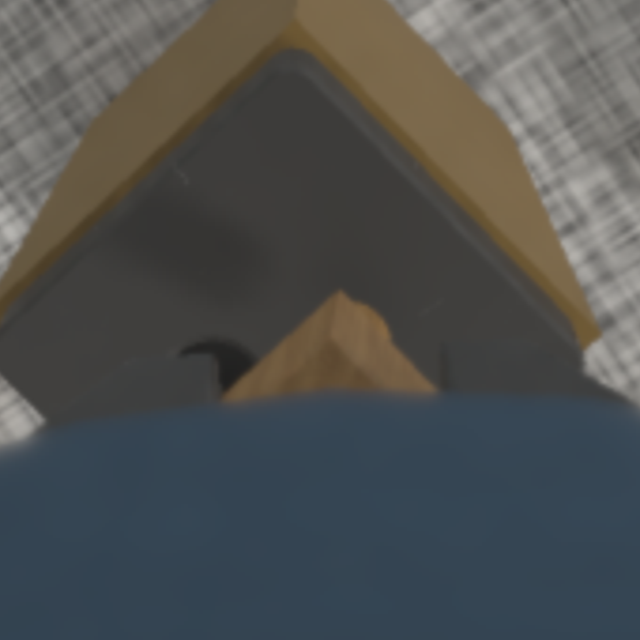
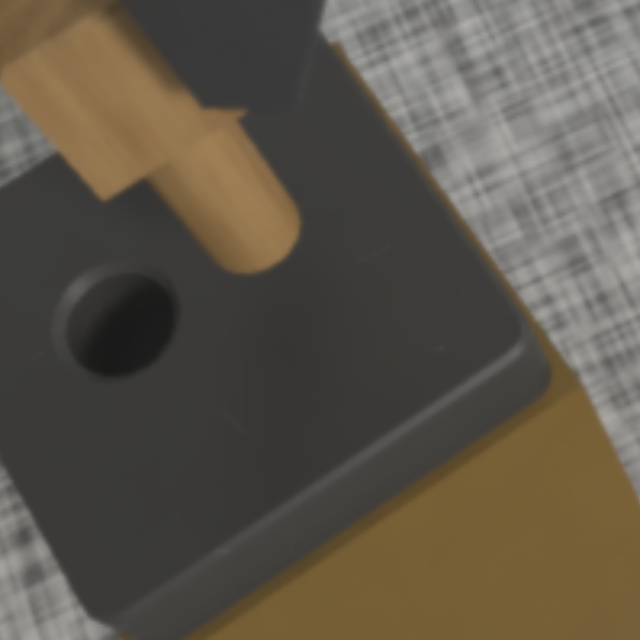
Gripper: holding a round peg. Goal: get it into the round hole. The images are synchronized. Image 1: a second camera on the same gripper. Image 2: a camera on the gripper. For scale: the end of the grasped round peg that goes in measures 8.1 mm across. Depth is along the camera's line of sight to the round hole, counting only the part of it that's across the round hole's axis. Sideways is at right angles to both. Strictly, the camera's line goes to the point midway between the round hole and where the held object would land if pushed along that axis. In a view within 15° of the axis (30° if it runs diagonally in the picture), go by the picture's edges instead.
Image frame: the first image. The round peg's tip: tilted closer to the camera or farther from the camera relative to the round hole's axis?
farther

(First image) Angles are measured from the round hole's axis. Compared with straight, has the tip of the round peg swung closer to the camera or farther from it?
farther

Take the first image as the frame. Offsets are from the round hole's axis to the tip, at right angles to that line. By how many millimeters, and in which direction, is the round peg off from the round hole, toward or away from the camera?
8.0 mm toward the camera

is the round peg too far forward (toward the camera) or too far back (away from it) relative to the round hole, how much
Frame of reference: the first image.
too far forward, 8.0 mm
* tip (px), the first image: (346, 343)
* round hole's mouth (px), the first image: (211, 391)
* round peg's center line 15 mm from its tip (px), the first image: (339, 384)
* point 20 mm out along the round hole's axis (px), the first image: (198, 468)
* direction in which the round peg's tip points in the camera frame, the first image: [0.12, -0.11, 0.99]
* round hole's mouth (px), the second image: (115, 320)
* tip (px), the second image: (253, 230)
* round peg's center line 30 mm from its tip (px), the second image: (80, 3)
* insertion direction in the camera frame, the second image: [0.10, 0.34, 0.94]
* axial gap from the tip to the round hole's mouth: 6.2 mm
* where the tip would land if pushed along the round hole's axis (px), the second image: (278, 261)
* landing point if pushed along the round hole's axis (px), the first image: (345, 323)
